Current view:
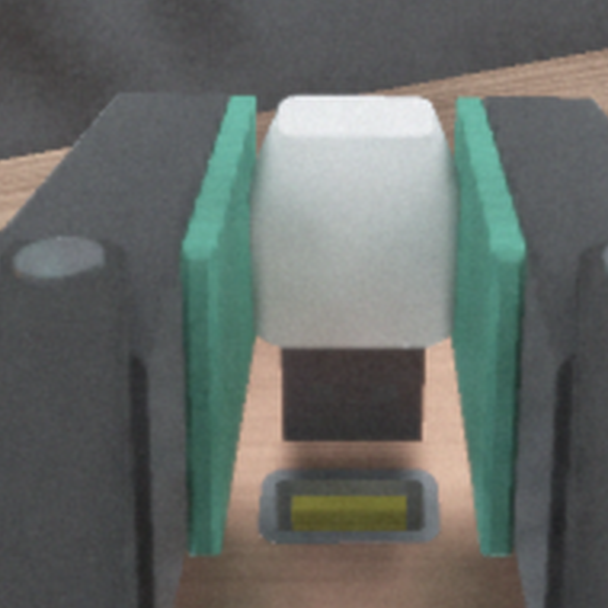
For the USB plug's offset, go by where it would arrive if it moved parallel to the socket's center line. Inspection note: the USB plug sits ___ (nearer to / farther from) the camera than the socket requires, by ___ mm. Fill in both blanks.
Farther from, 6.5 mm
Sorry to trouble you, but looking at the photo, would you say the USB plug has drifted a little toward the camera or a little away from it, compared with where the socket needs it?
away
